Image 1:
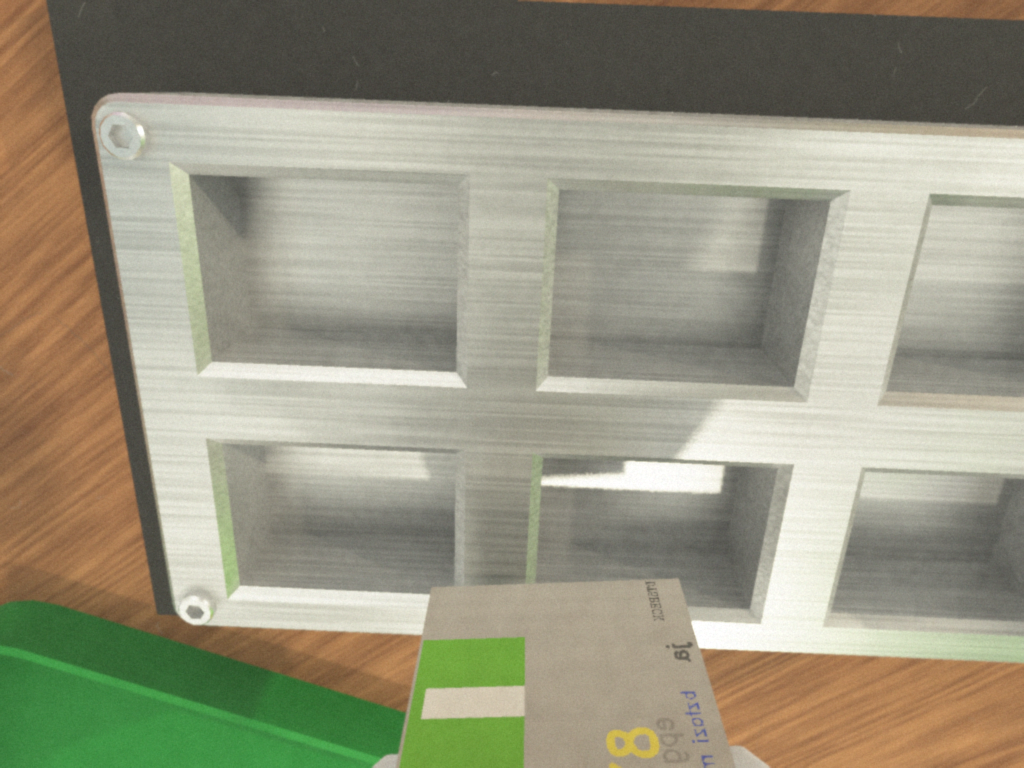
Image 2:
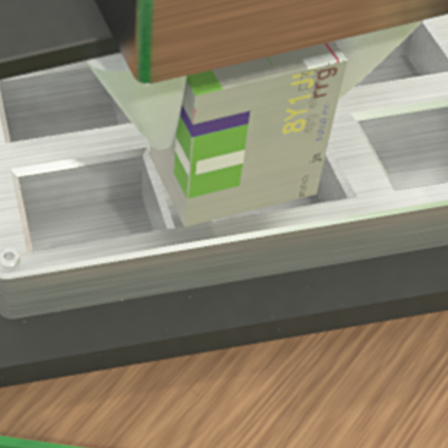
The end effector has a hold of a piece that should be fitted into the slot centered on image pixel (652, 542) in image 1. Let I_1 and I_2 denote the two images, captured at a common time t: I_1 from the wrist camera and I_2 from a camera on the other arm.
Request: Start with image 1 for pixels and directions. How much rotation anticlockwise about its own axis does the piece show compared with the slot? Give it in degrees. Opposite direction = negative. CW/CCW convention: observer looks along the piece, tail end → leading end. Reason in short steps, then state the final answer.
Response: Across its leading end, its midline runs from (443, 655) to (672, 648)
Matched to the slot, that would run from (442, 646) to (672, 657)
So it's rolled about 6° anticlockwise
So: 6
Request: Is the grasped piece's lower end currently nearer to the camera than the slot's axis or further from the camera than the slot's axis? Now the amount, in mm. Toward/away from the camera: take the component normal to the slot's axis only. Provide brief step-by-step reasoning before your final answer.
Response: Image 1: leading end at (557, 651), slot at (652, 542)
Image 2: leading end at (230, 175), slot at (266, 168)
Let g be the gap along the axis, d the offset away from image 1's camera, and s the offset to the right in image 1
s ≈ -18.3 mm
In image 1 it looks 13.2 mm out along the axis: 0.58 g + 0.81 d + 0.1 s = 13.2
In image 2 it looks -3.5 mm out along the axis: 0.68 g - 0.58 d + 0.45 s = -3.5
Solving: g = 14.1 mm, d = 8.4 mm
So: Further, 8.4 mm
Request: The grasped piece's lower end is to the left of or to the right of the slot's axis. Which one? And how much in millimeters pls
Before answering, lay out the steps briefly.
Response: Leading end at (557, 651), slot at (652, 542)
Gap along the axis ≈ 14.2 mm
Pushed straight in, it lands at (554, 595)
Its miss has a component of 104.4 px to the left
Scale that way ≈ 5.71 px/mm
Offset = 104.4 / 5.71 = 18.3 mm
So: Left, 18.3 mm
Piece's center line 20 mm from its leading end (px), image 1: (562, 757)
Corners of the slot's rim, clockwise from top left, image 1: (543, 462), (781, 473), (752, 615), (534, 605)
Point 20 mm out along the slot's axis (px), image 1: (673, 621)
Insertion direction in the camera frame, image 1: [0.02, -0.38, 0.93]
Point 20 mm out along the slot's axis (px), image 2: (274, 121)
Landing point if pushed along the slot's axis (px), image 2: (226, 207)
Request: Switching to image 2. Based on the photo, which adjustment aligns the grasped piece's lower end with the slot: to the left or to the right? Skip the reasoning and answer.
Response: Right
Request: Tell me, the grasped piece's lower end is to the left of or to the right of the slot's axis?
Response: Left
